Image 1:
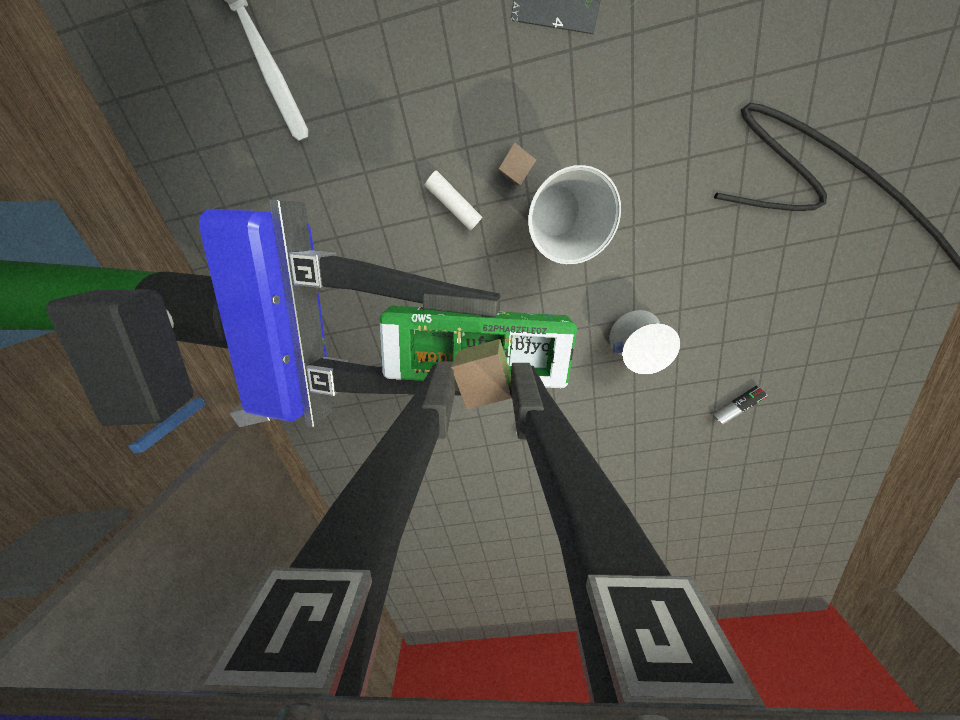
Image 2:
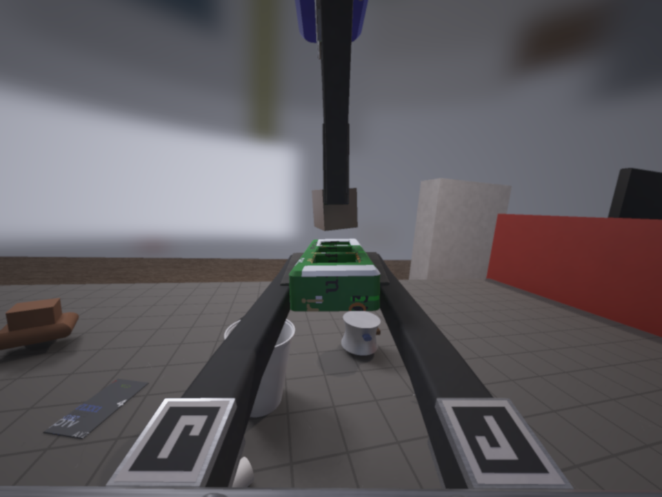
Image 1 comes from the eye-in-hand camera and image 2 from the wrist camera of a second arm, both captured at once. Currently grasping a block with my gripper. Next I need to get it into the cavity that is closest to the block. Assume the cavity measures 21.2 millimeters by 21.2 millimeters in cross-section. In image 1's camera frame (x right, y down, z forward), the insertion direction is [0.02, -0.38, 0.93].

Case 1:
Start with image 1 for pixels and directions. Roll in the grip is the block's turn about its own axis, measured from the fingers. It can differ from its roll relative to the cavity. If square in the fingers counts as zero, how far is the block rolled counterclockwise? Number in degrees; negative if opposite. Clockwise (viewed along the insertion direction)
18

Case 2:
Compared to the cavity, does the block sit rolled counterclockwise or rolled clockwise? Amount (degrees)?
21 degrees counterclockwise

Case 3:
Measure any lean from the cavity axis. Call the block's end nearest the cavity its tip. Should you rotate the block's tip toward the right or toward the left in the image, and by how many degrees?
Toward the left, 4°

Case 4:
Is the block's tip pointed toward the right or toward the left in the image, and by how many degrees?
Toward the right, 4°

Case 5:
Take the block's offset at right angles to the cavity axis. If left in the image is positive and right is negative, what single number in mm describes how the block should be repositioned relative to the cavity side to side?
+2.1 mm

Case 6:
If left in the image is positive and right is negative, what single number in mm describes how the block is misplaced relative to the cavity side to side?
-2.1 mm

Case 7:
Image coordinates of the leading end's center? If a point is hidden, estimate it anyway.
(485, 364)

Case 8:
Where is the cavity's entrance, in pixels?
(481, 354)

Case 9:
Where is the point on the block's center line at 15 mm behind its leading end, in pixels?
(483, 376)

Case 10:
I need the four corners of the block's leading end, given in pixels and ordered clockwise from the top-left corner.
(458, 350), (499, 338), (512, 377), (472, 388)

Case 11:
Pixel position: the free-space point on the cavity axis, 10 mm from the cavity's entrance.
(481, 361)

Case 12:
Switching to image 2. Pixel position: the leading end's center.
(335, 227)

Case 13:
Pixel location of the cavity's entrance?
(335, 248)

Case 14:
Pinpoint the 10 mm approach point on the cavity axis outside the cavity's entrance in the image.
(335, 232)

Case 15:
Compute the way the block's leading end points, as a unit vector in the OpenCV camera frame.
[0.05, 0.97, 0.24]

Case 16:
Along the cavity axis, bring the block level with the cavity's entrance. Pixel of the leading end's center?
(335, 248)

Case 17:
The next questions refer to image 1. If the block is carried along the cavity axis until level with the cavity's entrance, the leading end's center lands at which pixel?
(485, 354)
